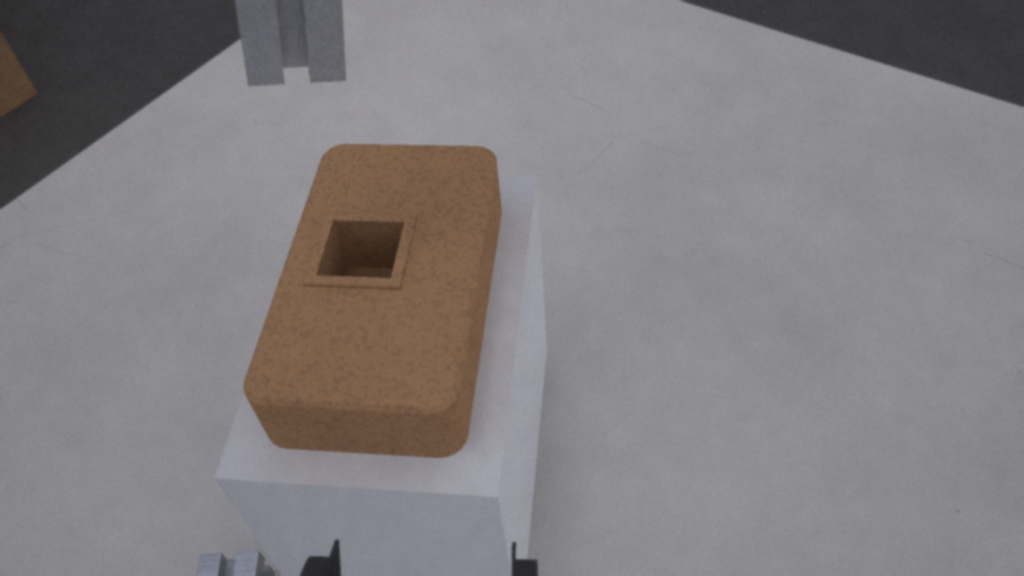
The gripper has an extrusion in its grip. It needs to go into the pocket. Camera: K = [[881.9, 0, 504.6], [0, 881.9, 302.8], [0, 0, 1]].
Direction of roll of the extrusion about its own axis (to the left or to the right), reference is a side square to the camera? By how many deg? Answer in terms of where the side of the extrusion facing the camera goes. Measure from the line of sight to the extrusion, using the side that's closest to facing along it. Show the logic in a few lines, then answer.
Across its leading end, its midline runs from [245, 57] to [341, 52]
Square to the camera, that would run from [245, 56] to [341, 53]
So it's rolled about 1° to the right
=> Right, 1°
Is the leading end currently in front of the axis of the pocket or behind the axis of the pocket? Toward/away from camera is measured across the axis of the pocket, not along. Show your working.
Leading end at [294, 54], pocket at [361, 248]
Gap along the axis ≈ 64.1 mm
Pushed straight in, it lands at [354, 254]
Its miss has a component of 4.3 px toward the viewer
Scale that way ≈ 2.65 px/mm
Offset = 4.3 / 2.65 = 1.6 mm
=> In front
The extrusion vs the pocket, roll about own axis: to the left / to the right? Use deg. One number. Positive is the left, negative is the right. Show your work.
Across its leading end, its midline runs from [245, 57] to [341, 52]
Matched to the pocket, that would run from [247, 48] to [340, 61]
So it's rolled about 19° to the right
=> -19
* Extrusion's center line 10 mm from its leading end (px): [289, 13]
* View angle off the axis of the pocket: 44°
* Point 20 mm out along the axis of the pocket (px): [345, 195]
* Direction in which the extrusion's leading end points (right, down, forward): [-0.10, 0.63, 0.77]
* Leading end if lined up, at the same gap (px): [302, 48]
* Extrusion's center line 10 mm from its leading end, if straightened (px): [281, 13]
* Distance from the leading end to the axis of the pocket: 2.7 mm
